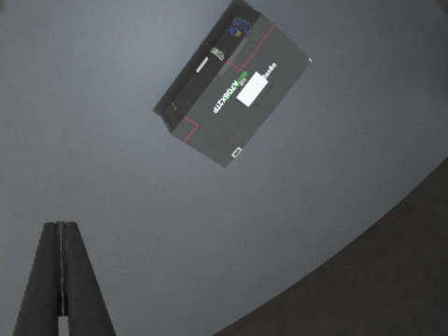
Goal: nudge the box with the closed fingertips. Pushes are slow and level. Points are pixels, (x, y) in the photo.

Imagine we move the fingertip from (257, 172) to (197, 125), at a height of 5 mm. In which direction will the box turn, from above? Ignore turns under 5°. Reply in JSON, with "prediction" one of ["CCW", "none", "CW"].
{"prediction": "CW"}
